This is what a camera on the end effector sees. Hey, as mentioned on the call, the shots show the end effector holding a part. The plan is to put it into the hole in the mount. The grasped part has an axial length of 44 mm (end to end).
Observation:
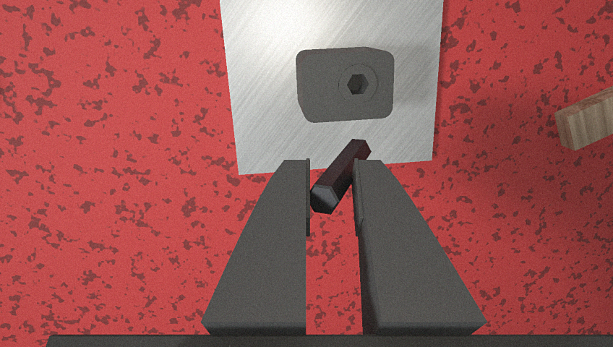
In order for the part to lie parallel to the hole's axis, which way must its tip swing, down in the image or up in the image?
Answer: down

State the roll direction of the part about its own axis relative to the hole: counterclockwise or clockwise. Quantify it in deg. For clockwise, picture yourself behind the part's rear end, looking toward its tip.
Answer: 2° clockwise

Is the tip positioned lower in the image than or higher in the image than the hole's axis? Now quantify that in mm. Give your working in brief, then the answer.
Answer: Tip at [358, 149], hole at [357, 84]
Gap along the axis ≈ 43.4 mm
Pushed straight in, it lands at [338, 122]
Its miss has a component of 37.8 px down in the image
Scale that way ≈ 2.18 px/mm
Offset = 37.8 / 2.18 = 17.3 mm
Final answer: 17.3 mm lower

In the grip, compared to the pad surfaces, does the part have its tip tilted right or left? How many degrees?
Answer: 20° right

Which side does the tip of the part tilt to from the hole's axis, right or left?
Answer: right

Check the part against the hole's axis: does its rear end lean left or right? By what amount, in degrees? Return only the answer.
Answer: 25° left

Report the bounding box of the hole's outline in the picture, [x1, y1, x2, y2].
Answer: [347, 74, 368, 94]

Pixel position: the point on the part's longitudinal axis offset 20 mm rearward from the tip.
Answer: [344, 168]

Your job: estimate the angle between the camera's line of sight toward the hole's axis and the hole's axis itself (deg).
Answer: 15

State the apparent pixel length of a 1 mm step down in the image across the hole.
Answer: 2.2

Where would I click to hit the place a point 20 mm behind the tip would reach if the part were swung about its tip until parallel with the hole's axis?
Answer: [372, 168]

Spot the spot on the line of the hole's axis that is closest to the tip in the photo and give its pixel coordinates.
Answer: [385, 101]
